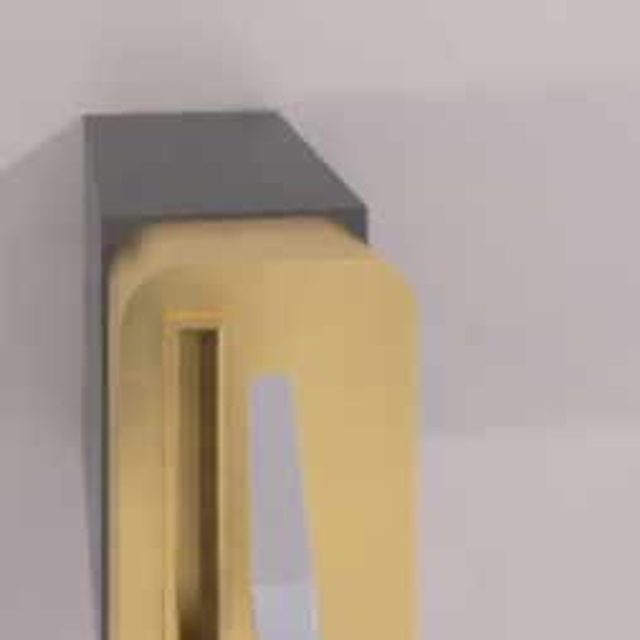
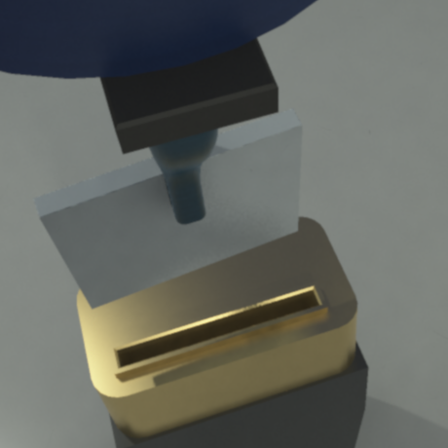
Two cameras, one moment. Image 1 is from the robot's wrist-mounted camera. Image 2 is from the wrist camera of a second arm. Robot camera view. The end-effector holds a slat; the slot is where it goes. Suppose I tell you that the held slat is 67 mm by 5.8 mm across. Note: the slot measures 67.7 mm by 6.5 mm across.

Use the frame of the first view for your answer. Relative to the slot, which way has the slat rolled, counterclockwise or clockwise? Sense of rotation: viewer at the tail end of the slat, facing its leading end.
Counterclockwise

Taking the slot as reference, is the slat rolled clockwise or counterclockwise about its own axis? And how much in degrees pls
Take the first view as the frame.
Counterclockwise, 5°

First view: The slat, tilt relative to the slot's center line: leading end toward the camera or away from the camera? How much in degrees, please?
Away, 3°

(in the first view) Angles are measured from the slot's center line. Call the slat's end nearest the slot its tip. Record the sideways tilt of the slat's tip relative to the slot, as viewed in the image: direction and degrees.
Right, 10°

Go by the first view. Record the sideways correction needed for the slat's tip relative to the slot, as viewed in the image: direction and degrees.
Left, 10°

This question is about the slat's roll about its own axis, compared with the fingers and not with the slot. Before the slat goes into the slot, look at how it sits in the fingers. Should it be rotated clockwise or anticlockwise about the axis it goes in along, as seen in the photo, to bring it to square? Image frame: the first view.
It should be rotated clockwise.

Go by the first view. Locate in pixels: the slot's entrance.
(199, 541)

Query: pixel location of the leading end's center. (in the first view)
(287, 610)

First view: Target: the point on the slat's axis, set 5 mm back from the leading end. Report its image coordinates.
(288, 631)

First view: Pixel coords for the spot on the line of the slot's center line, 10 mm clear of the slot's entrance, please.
(208, 573)

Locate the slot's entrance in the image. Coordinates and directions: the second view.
(219, 326)

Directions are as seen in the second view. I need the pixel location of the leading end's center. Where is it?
(194, 261)

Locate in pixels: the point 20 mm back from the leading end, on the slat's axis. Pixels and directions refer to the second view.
(187, 230)

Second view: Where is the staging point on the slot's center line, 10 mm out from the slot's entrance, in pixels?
(215, 309)

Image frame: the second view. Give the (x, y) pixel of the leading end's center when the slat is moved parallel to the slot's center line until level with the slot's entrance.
(205, 306)

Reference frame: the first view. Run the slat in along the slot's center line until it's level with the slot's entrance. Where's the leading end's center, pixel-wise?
(253, 522)

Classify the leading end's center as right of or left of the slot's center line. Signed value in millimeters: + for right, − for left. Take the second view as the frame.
-3

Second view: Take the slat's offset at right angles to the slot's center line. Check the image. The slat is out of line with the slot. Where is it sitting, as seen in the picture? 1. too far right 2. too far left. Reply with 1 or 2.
2
